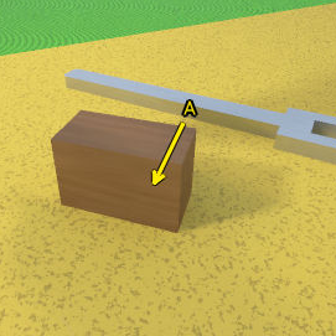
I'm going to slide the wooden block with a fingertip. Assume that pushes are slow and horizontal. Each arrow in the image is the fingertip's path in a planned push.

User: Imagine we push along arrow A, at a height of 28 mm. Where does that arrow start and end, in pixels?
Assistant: From (182, 124) to (154, 182)

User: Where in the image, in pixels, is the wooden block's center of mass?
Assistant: (126, 167)

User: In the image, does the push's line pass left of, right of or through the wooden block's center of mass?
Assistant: Right of it

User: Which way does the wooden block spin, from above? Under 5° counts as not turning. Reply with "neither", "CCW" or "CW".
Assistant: CW
